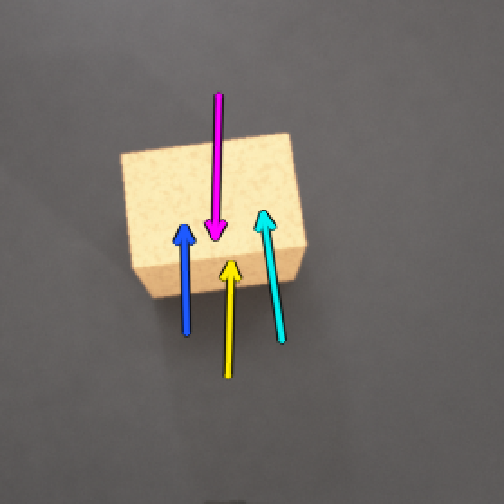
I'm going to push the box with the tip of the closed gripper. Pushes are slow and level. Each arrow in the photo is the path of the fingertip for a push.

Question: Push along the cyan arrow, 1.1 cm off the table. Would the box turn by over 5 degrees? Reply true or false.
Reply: true
